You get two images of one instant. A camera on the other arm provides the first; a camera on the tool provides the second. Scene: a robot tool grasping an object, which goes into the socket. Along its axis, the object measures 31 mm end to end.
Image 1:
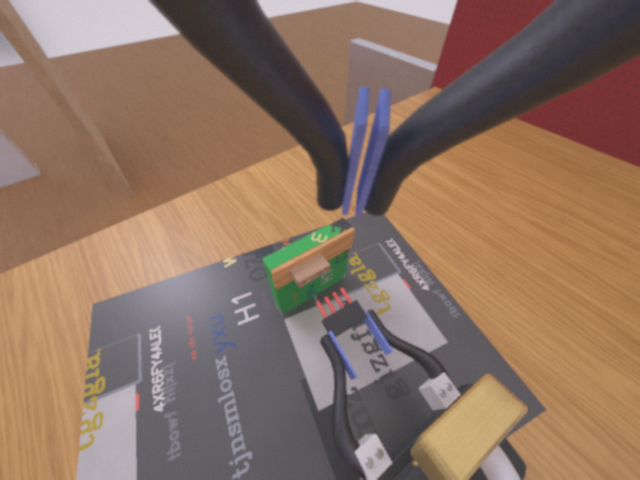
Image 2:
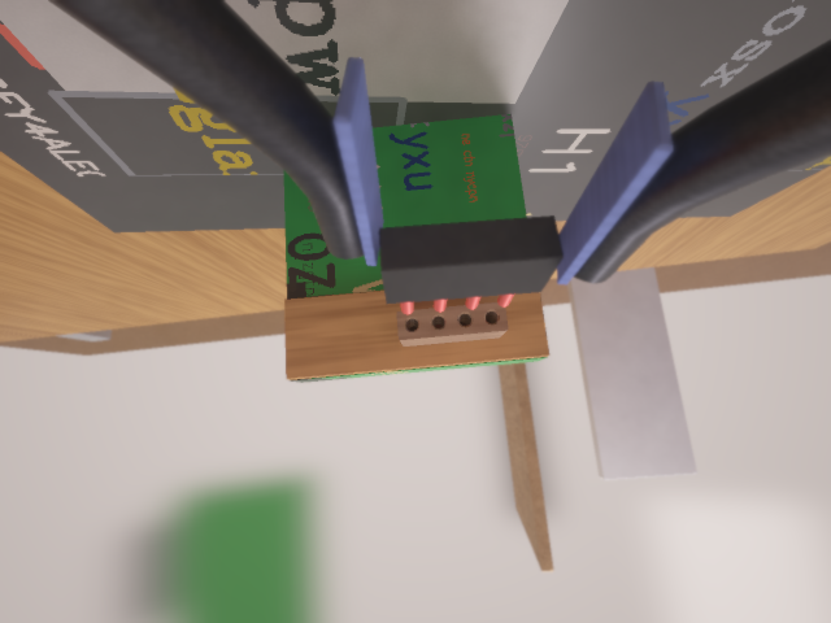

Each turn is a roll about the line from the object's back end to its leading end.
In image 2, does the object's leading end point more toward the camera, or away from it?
away
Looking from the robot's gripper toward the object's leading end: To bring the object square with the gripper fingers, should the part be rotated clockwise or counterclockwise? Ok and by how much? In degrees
clockwise, 11 degrees
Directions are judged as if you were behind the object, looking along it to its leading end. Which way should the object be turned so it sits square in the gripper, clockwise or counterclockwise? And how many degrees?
clockwise, 11 degrees
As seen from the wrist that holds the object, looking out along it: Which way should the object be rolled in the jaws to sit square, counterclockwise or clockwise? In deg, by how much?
clockwise, 11 degrees
